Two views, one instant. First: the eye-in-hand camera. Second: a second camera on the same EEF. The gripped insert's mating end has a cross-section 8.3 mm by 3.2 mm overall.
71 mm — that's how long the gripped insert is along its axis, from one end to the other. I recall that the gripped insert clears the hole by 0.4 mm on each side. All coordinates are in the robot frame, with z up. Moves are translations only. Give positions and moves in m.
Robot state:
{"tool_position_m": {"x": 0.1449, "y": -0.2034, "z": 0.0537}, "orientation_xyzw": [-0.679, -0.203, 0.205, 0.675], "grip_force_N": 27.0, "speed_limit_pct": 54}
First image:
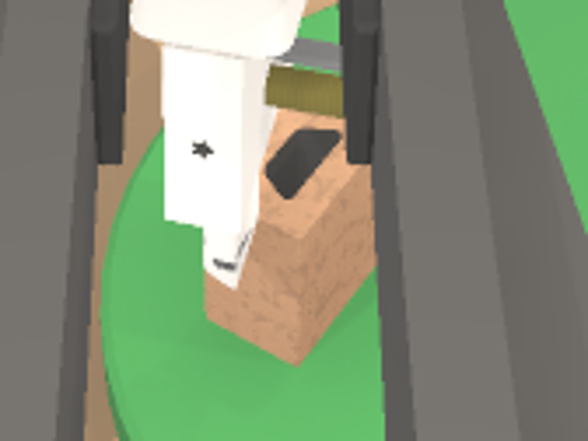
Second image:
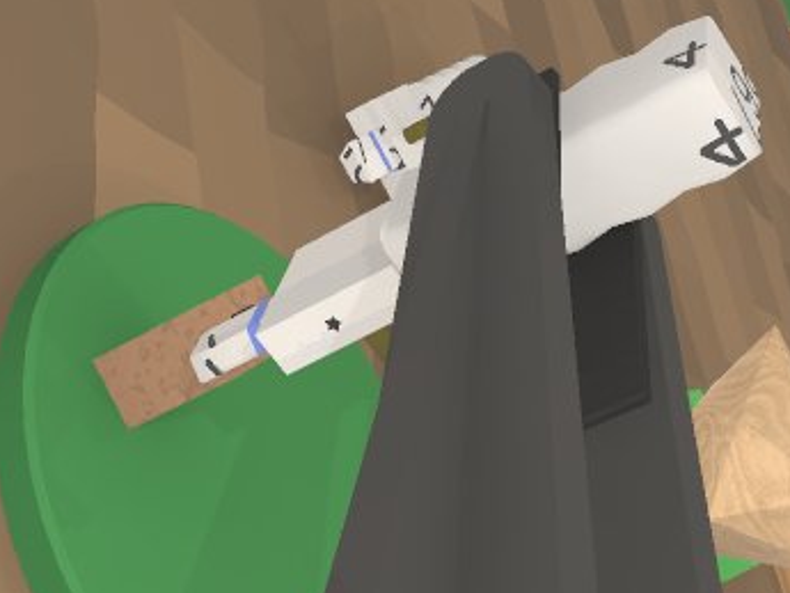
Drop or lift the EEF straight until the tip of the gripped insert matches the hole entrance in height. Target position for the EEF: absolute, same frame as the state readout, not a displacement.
{"x": 0.1449, "y": -0.2034, "z": 0.0534}
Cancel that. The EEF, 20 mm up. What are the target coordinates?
{"x": 0.1449, "y": -0.2034, "z": 0.0737}
